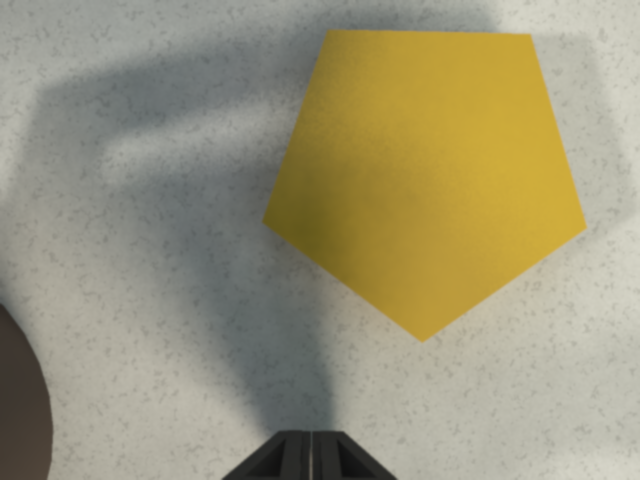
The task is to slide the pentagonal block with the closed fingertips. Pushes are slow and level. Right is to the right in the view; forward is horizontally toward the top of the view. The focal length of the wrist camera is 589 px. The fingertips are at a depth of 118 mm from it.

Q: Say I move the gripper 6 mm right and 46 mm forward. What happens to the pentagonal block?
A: It slides, and turns clockwise by about 10° (seen from above).

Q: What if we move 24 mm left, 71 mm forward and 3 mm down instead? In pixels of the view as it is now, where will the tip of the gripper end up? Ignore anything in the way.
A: (192, 102)
